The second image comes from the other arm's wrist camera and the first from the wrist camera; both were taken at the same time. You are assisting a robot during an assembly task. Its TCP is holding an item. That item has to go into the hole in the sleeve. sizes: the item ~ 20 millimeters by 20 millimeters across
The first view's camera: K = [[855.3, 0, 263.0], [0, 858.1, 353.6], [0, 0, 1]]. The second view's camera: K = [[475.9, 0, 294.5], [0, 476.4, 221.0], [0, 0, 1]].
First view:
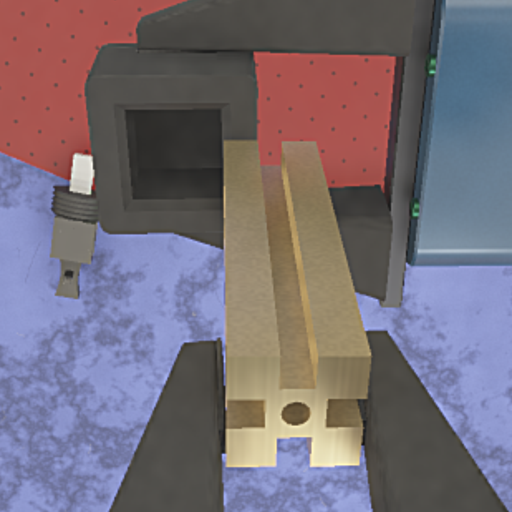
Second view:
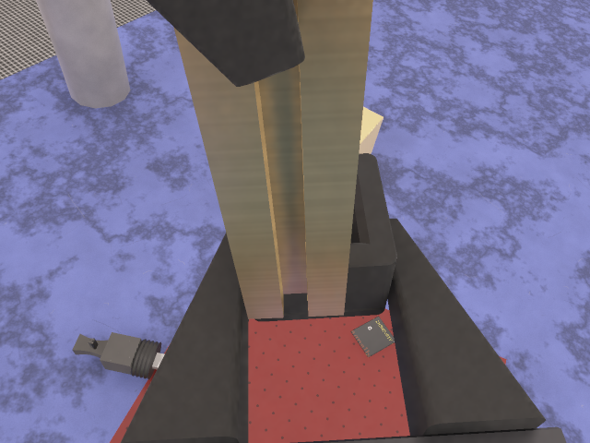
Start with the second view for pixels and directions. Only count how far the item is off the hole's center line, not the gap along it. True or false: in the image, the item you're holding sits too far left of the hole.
True
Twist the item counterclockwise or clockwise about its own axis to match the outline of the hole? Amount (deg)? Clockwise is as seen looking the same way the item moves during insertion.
counterclockwise, 1°
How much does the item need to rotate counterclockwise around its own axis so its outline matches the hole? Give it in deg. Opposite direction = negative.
1
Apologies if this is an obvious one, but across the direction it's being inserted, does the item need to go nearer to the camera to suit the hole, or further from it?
further
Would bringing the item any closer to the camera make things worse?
Yes
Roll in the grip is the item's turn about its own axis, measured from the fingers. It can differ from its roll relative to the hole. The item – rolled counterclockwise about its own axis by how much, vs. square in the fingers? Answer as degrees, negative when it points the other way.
-4
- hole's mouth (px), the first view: (175, 159)
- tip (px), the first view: (268, 184)
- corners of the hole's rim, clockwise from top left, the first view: (123, 113), (221, 112), (223, 202), (131, 203)
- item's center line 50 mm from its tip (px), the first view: (282, 299)
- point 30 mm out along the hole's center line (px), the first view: (168, 218)
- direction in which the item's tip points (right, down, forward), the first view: [-0.04, -0.56, 0.82]
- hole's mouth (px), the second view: (313, 206)
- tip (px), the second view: (294, 276)
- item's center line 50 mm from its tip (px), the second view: (280, 87)
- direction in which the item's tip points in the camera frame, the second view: [0.04, 0.61, 0.79]
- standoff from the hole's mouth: 1.1 mm
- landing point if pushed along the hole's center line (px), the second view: (294, 278)
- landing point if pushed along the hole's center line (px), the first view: (268, 182)
